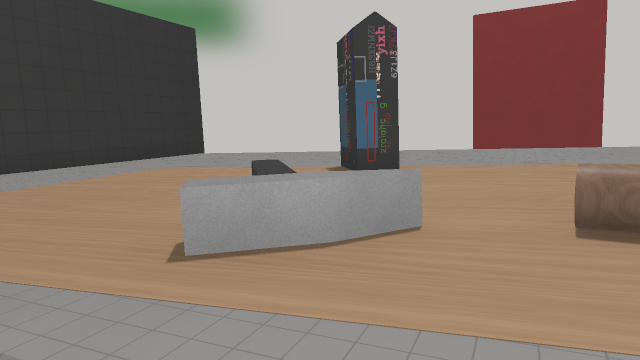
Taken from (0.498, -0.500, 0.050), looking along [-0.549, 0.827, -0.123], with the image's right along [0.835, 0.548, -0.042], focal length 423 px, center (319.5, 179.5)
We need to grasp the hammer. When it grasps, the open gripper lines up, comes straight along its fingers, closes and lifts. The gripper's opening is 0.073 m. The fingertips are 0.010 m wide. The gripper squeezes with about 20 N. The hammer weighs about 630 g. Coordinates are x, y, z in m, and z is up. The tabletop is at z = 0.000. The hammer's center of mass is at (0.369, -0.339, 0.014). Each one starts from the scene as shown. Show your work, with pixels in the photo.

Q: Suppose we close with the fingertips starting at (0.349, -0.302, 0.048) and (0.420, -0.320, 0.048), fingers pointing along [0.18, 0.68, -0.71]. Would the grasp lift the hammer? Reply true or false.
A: Open fingertips: (293, 133) and (394, 130)
Their height above the table: 0.048 m
Way in: clear.
Between the pads: nothing. They close 0.022 m to the side of it.
Answer: false

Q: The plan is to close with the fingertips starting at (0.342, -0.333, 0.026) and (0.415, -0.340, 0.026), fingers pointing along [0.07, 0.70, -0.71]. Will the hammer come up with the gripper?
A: Open fingertips: (249, 177) and (364, 184)
Their height above the table: 0.026 m
Way in: clear.
The fingers overlap it by 0.009 m from their tips.
They meet a corner or a slope.
That's too steep for friction to hold.
Answer: No

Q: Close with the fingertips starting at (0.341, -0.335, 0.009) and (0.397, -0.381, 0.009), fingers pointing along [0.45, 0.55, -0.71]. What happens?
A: Open fingertips: (247, 208) and (274, 240)
Their height above the table: 0.009 m
Way in: clear.
The fingers overlap it by 0.032 m from their tips.
Width at the pads: 0.031 m
Once gripped, the pads press on it head-on.
Weight: about 630 g
Center of mass: (284, 203)
The pads can hold that.
Answer: It's held firmly, and lifts cleanly.
